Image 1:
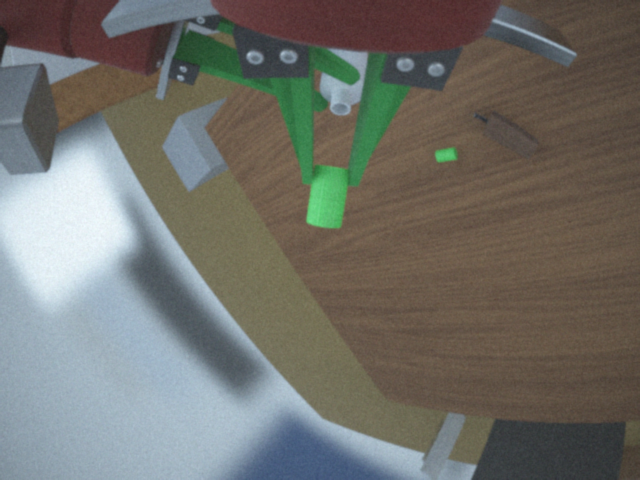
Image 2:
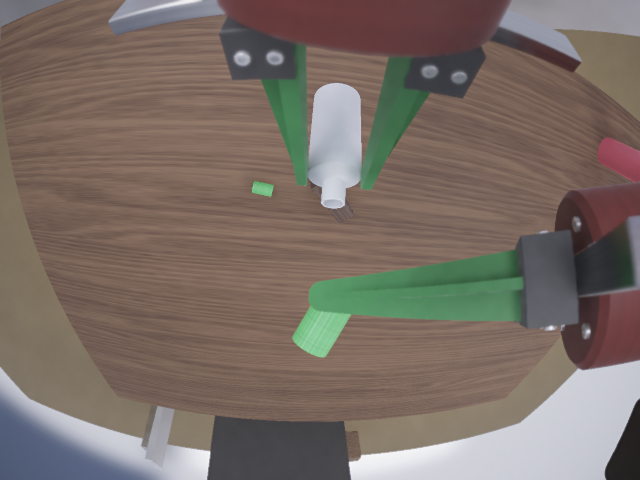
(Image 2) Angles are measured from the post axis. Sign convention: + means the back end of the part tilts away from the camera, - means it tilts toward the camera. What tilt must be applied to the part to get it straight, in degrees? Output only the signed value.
-14
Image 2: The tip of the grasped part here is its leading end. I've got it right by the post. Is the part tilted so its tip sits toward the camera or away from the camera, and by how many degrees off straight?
Tip toward the camera, 14°
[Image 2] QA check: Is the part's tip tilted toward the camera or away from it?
The tip is tilted 14° toward the camera.
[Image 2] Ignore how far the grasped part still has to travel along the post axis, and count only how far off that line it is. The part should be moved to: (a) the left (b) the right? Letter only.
a
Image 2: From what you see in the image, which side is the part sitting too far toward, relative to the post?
The right
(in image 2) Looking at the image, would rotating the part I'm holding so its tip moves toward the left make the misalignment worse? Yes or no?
No
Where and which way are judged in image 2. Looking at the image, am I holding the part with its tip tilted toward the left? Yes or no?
No
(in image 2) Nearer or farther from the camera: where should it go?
farther
